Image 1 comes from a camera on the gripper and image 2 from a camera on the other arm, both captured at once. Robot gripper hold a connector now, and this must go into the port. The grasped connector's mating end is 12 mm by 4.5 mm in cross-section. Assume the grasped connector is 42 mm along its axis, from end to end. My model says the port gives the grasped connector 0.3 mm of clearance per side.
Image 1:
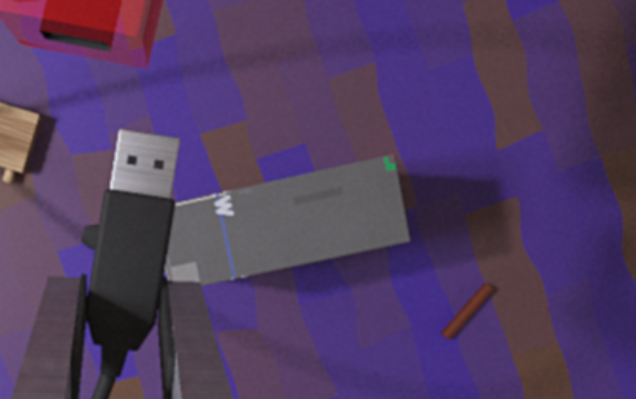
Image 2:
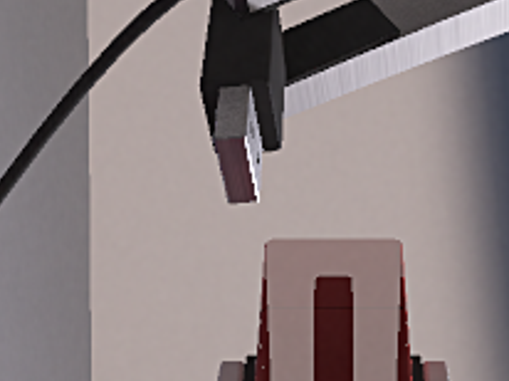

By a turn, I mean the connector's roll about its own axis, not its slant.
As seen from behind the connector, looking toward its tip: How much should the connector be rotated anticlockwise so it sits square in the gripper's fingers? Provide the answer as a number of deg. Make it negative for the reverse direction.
0
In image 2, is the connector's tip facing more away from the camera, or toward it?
Toward
